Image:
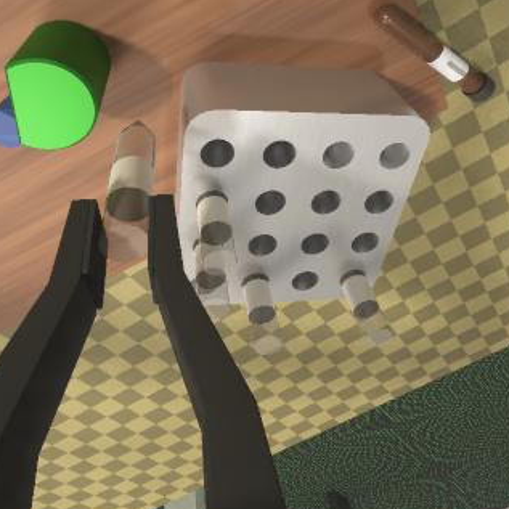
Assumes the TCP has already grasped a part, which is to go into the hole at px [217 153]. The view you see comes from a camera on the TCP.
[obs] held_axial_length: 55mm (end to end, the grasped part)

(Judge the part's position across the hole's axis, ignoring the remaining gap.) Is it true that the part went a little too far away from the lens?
No

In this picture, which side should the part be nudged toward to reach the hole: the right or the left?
It should be nudged toward the right.

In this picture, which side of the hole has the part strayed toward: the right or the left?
It has strayed toward the left.

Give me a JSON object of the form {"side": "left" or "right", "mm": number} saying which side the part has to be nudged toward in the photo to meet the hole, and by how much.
{"side": "right", "mm": 27}
